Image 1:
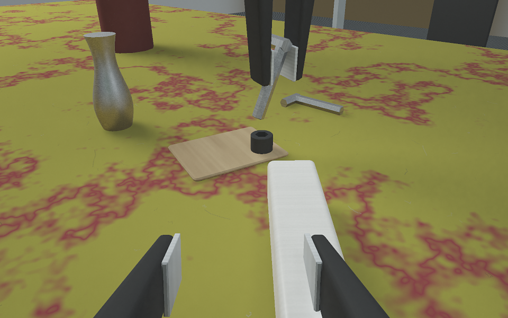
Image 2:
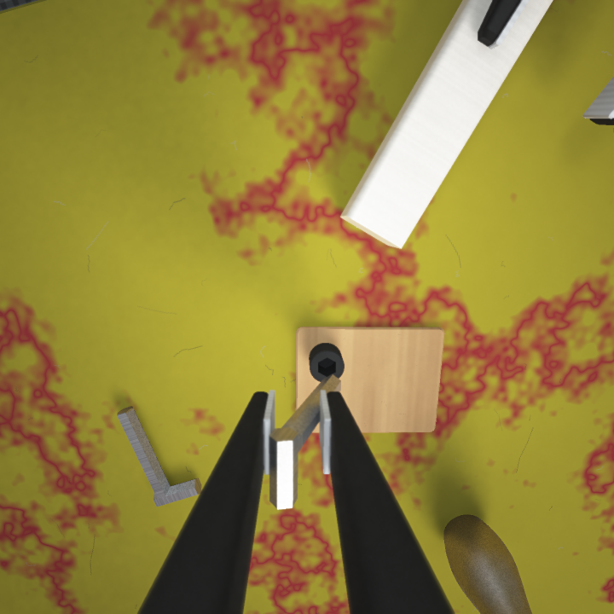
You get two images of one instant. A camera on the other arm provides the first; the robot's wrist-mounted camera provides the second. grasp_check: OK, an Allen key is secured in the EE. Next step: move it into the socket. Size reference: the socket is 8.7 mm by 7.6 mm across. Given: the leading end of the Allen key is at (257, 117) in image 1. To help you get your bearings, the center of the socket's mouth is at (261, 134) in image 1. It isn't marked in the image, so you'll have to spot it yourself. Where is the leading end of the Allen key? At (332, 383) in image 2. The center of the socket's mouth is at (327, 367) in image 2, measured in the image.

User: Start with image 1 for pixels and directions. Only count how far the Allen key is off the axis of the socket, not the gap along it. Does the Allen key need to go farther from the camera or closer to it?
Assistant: Closer to the camera, by 1.5 mm.
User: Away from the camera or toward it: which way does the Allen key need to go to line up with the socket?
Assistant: toward
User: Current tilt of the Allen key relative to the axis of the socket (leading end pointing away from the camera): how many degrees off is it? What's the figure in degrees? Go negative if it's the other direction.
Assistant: -10.5
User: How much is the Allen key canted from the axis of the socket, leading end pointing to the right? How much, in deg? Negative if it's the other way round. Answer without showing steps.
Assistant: -19.2
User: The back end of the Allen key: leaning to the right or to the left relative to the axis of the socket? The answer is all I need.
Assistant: Right
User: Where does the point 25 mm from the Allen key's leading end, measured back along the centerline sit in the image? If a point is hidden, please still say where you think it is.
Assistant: (270, 80)
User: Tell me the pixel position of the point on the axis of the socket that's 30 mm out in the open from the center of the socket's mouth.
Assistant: (261, 90)
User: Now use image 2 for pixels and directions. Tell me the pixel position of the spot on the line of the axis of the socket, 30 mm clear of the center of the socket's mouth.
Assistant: (333, 399)
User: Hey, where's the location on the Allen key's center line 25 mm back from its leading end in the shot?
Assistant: (311, 411)
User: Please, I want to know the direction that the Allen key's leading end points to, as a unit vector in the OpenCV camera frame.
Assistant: [0.34, -0.20, 0.92]
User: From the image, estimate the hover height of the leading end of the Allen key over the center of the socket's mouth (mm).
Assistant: 11.0
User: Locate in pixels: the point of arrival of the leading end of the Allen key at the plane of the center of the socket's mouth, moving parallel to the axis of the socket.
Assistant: (330, 372)
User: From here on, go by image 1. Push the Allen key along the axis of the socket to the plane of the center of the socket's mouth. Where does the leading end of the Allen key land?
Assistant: (257, 133)
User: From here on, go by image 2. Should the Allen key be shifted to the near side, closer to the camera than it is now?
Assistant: Yes
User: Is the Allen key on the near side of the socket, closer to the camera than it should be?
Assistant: No
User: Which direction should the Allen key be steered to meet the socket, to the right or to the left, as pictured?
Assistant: It should be steered to the left.
